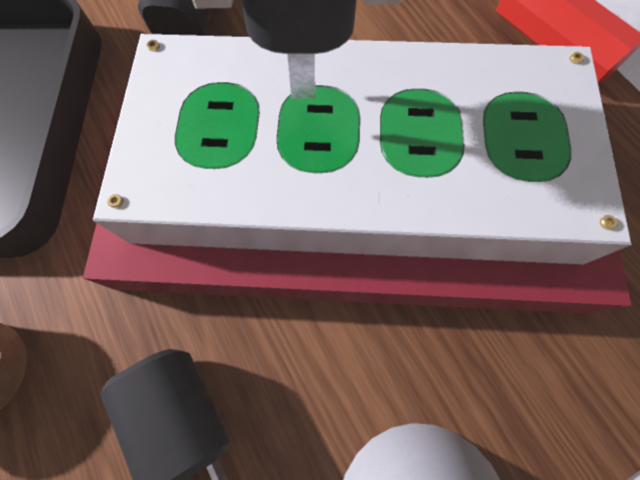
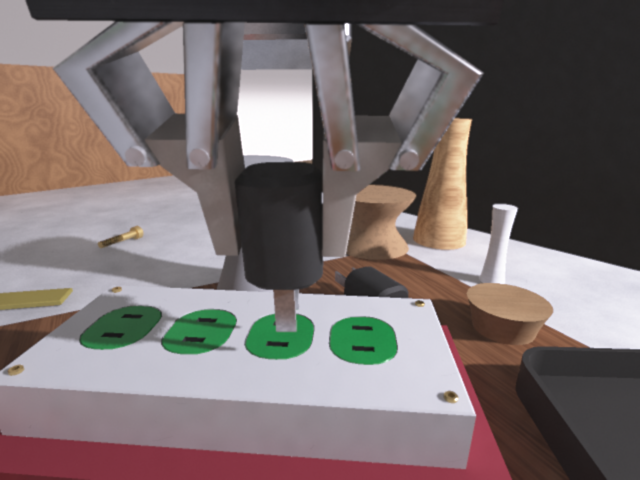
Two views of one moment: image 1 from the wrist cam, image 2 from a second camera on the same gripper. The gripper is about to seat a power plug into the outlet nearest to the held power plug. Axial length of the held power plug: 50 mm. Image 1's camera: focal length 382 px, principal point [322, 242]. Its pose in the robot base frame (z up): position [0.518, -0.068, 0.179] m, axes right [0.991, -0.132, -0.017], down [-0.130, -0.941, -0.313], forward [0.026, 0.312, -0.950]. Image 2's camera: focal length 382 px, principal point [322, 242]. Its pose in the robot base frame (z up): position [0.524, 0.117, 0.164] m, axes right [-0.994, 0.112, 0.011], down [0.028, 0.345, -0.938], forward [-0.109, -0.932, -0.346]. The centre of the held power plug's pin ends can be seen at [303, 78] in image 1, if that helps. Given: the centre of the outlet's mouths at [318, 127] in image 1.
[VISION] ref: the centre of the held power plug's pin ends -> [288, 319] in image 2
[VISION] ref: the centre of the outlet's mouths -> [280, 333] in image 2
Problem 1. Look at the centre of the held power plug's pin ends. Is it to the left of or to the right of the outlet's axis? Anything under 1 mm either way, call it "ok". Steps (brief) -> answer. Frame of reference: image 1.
Tip at [303, 78], outlet at [318, 127]
Gap along the axis ≈ 10.8 mm
Pushed straight in, it lands at [305, 104]
Its miss has a component of 11.4 px to the left
Scale that way ≈ 3.43 px/mm
Offset = 11.4 / 3.43 = 3.3 mm
Answer: left
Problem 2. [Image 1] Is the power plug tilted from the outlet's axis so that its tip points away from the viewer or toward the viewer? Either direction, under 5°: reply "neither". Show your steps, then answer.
Tip at [303, 78]
20 mm back along its center line: [300, 8]
If it were straight, that would be at [297, 12]
The difference has a component of 3.5 px away from the viewer
At about 3.46 px/mm, that's 3.5 / 3.46 = 1.0 mm
Its top leans asin(1.0 / 20) = 3° that way, so its tip points toward the viewer
Answer: neither
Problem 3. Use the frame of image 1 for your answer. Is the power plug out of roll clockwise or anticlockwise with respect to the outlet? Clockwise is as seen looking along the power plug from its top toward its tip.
anticlockwise
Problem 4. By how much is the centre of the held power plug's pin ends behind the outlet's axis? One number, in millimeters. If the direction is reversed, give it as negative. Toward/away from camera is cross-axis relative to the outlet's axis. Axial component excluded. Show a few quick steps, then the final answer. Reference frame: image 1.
Image 1: tip at [303, 78], outlet at [318, 127]
Image 2: tip at [288, 319], outlet at [280, 333]
Let g be the gap along the axis, d the offset away from image 1's camera, and s the offset to the right in image 1
s ≈ -3.3 mm
In image 1 it looks 12.8 mm out along the axis: 0.57 g + 0.82 d + 0.02 s = 12.8
In image 2 it looks 4.4 mm out along the axis: 0.83 g - 0.55 d + 0.04 s = 4.4
Solving: g = 10.9 mm, d = 8.1 mm
Answer: 8.1
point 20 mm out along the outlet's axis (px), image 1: [316, 77]
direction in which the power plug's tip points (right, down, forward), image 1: [-0.01, 0.36, 0.93]
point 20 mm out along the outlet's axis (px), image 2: [279, 283]
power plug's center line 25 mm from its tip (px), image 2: [284, 250]
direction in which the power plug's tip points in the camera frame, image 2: [0.02, 0.92, 0.39]
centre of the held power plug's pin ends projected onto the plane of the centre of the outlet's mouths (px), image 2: [289, 347]
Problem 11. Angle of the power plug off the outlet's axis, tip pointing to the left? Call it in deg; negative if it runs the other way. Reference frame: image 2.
-2
